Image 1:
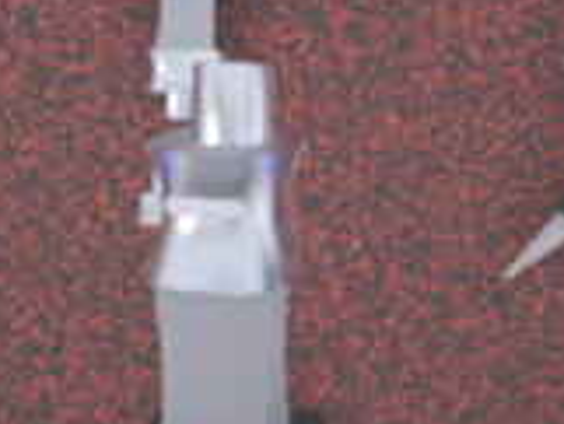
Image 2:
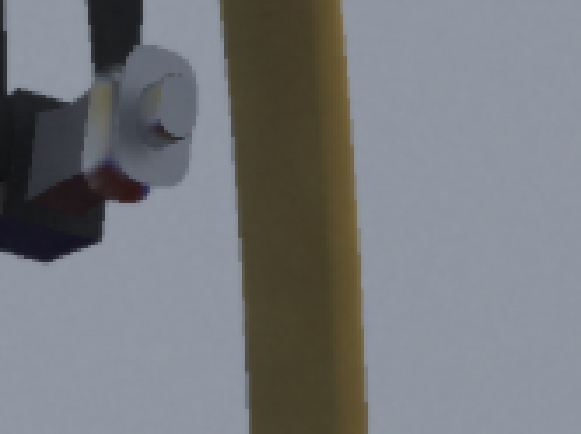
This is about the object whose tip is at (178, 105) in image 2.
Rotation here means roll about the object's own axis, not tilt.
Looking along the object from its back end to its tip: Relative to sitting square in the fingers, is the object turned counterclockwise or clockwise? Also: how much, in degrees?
Counterclockwise, 9 degrees

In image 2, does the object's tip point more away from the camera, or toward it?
Toward
